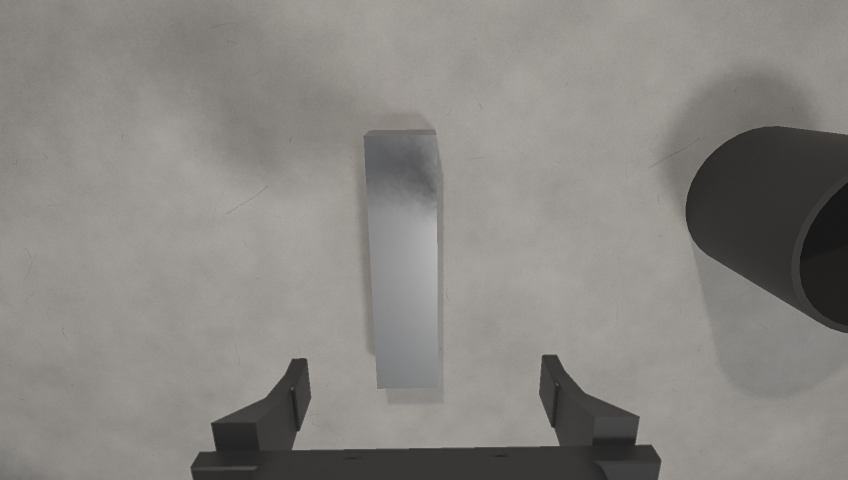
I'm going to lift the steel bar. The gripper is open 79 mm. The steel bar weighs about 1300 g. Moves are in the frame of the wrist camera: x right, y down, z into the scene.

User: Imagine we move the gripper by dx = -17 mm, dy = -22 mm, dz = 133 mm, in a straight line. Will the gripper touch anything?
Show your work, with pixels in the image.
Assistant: Path of the gripper's tip: (424, 376) to (397, 279)
Height above the table: 139 mm to 6 mm
Nothing is in the way.
Answer: No
